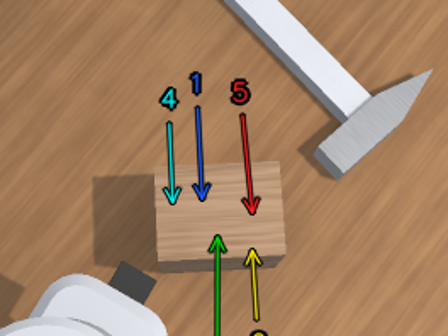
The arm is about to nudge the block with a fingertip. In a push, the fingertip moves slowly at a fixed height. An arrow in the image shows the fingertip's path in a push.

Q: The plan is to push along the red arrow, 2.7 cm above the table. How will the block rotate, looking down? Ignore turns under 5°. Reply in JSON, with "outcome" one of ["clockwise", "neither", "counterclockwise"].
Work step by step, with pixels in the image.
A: The push goes from (242, 115) to (252, 212).
In the image, it goes mostly down.
The center of mass is at (218, 220).
The push's line passes right of the center of mass.
Pushing down, right of the center of mass, turns it clockwise.
Answer: {"outcome": "clockwise"}
